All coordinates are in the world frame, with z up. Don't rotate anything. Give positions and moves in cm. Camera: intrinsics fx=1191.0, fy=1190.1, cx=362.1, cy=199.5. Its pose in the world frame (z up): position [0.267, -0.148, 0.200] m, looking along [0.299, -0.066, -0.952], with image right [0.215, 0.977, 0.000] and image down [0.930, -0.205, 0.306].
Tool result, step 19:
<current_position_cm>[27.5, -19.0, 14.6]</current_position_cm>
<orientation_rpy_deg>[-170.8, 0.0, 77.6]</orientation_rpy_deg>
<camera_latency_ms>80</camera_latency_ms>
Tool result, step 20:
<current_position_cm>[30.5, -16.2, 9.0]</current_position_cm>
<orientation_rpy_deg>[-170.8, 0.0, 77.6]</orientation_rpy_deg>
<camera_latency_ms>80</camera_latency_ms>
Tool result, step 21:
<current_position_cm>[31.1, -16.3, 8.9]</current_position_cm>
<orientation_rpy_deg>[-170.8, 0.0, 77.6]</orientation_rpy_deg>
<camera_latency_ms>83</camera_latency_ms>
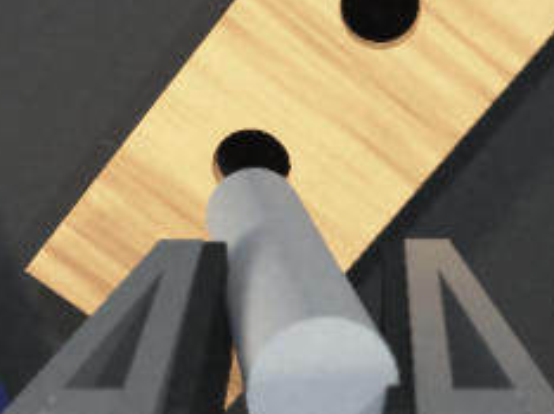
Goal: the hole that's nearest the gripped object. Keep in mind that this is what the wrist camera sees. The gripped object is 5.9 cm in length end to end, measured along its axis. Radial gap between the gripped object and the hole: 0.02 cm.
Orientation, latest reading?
[-170.8, 0.0, 77.6]
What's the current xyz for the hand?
[31.1, -16.3, 8.9]
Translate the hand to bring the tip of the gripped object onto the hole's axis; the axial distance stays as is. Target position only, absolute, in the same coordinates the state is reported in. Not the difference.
[31.5, -16.8, 8.9]
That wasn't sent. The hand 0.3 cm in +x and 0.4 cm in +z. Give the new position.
[31.4, -16.3, 9.3]
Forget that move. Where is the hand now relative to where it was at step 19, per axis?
[3.6, 2.7, -5.7]
